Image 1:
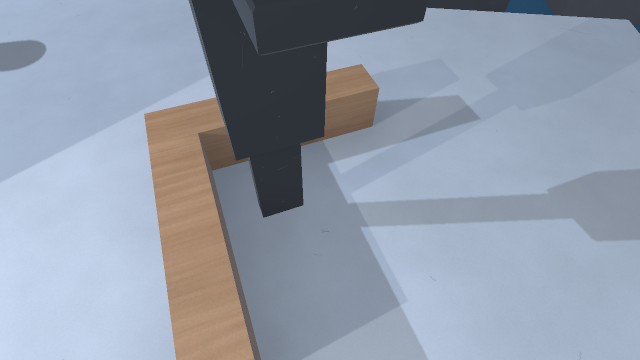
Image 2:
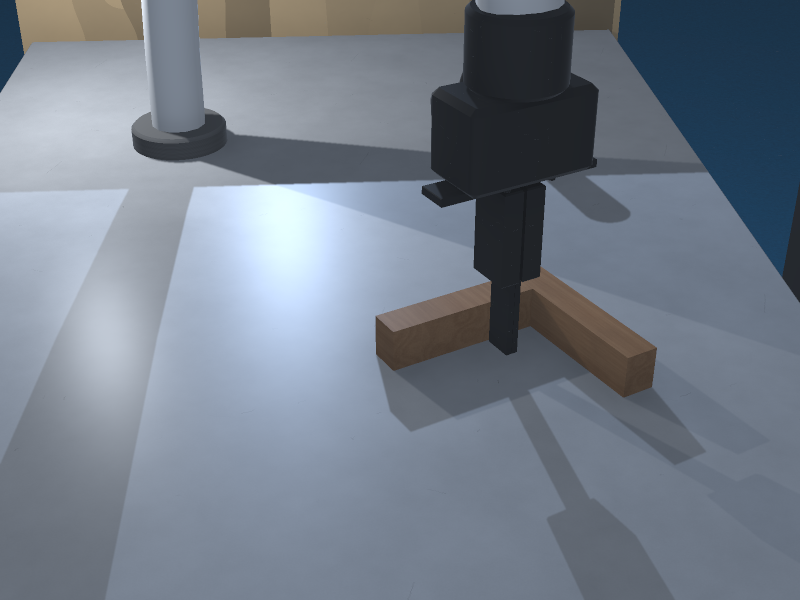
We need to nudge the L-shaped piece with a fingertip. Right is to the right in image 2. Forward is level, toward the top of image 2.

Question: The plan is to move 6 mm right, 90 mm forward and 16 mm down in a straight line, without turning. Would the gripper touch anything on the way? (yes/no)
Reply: yes
